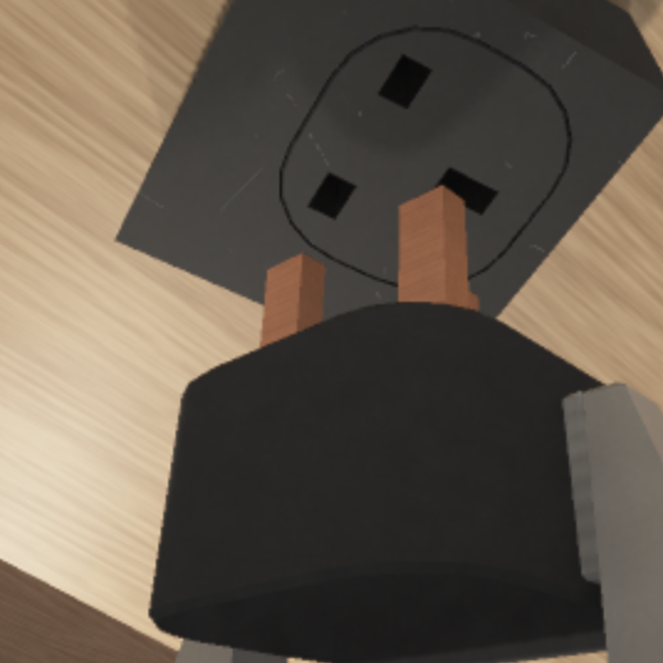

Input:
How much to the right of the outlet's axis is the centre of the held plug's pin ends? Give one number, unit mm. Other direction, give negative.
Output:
-1.7

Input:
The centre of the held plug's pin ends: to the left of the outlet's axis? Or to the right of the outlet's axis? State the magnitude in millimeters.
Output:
1.7 mm left

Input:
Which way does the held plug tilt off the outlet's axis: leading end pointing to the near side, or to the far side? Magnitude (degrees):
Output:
22.2 degrees to the near side

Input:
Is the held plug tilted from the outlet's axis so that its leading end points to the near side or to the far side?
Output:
near side

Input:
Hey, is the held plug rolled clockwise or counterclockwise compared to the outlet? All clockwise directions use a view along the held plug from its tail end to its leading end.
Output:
clockwise

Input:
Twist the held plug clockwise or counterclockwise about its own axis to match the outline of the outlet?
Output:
counterclockwise
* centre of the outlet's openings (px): [422, 169]
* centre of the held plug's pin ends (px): [411, 264]
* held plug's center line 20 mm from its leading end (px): [412, 416]
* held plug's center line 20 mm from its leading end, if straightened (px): [410, 376]
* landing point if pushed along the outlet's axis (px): [411, 172]
